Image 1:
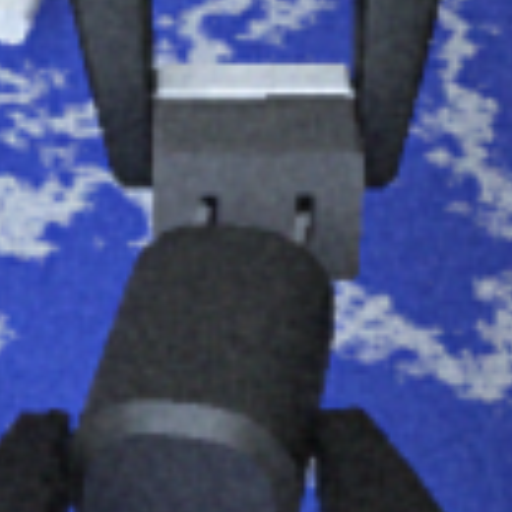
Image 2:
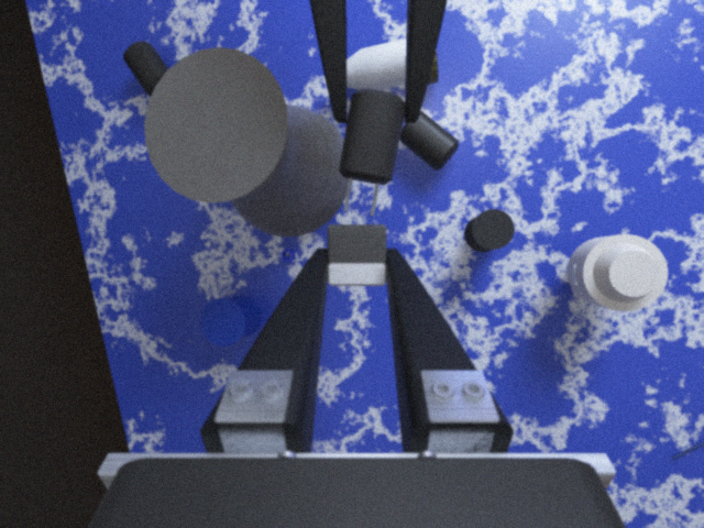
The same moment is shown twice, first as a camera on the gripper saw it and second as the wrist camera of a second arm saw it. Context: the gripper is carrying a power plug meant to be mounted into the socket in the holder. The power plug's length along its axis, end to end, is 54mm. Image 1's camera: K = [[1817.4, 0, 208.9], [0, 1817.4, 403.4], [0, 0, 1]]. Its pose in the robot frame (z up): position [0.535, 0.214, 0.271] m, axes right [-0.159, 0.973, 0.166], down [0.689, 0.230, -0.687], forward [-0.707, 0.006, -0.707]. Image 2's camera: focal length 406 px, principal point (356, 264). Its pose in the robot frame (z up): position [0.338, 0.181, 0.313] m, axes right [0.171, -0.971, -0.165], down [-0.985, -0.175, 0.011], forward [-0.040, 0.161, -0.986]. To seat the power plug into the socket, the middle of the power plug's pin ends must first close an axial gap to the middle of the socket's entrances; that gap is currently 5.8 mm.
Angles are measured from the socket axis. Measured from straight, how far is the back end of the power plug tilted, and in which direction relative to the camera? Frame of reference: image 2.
2.8°, away from the camera
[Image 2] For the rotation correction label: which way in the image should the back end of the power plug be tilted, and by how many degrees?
Left, 10.3°
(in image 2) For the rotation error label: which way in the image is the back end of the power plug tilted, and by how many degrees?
Right, 10.3°
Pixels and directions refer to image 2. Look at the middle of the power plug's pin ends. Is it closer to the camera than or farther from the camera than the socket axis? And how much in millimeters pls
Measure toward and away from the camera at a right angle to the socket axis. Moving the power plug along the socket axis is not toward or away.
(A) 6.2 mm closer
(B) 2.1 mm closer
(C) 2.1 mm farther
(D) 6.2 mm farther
B
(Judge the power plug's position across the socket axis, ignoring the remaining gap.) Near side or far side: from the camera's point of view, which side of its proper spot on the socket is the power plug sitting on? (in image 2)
Near side
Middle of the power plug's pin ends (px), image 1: (254, 228)
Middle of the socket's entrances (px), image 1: (257, 219)
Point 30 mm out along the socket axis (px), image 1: (266, 349)
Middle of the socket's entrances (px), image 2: (356, 225)
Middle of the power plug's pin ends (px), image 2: (358, 214)
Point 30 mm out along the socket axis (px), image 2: (356, 161)
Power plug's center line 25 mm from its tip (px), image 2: (368, 160)
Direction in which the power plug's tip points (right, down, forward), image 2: [-0.18, 0.98, 0.13]
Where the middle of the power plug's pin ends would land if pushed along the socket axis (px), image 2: (358, 226)
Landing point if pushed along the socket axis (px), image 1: (252, 206)
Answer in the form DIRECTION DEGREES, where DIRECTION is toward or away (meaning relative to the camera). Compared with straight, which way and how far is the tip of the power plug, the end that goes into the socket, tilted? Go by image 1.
toward 2.1
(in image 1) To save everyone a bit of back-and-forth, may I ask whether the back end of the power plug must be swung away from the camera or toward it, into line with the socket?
Toward
